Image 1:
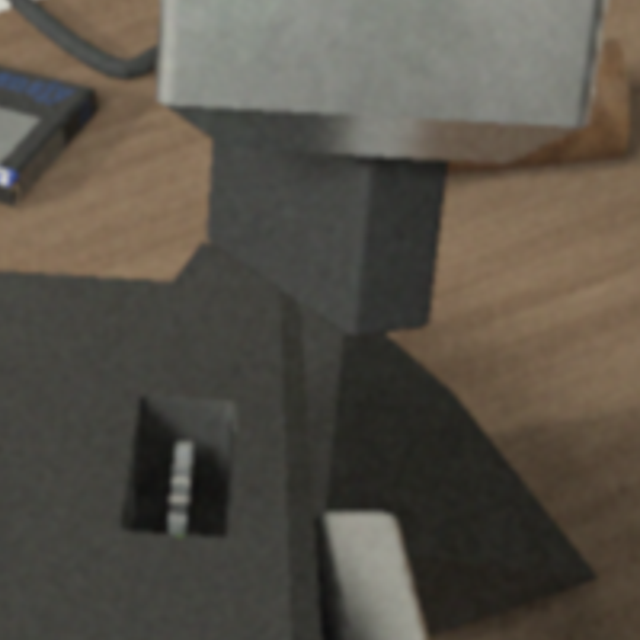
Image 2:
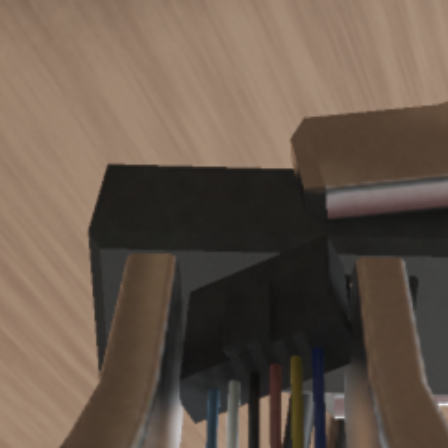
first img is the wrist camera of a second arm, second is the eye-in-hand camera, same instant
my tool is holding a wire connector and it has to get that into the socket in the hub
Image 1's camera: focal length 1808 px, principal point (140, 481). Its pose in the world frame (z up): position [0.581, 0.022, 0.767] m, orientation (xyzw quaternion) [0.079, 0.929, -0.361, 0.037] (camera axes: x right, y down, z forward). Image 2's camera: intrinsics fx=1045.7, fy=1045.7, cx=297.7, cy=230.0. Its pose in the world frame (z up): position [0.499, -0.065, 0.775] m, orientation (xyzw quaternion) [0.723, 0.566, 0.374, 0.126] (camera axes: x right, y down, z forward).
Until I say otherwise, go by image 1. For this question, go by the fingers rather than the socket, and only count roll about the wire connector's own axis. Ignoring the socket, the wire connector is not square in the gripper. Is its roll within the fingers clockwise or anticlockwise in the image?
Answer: Anticlockwise
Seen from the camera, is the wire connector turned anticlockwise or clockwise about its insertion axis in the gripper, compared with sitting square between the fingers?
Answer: Anticlockwise
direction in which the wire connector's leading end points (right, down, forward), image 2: [-0.02, -0.52, 0.85]
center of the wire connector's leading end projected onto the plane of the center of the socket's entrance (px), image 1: (300, 399)
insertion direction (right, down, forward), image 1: [-0.04, 0.90, 0.43]
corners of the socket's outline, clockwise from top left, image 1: (140, 394), (235, 400), (231, 538), (118, 531)
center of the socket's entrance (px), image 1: (181, 460)
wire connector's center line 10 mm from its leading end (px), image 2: (265, 342)
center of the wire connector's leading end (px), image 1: (311, 283)
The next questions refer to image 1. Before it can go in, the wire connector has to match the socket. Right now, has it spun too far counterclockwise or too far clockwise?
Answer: counterclockwise
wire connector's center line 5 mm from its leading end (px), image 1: (319, 185)
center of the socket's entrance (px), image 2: (344, 293)
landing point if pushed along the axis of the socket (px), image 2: (267, 245)
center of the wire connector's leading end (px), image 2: (266, 279)
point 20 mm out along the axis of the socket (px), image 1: (206, 30)
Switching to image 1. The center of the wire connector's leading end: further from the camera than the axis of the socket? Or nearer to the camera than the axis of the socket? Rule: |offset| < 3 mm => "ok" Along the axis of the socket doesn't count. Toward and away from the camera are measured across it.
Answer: further
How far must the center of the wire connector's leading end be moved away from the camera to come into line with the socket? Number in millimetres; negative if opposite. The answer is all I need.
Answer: -8.5
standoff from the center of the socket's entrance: 6.2 mm
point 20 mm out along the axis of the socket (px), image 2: (357, 421)
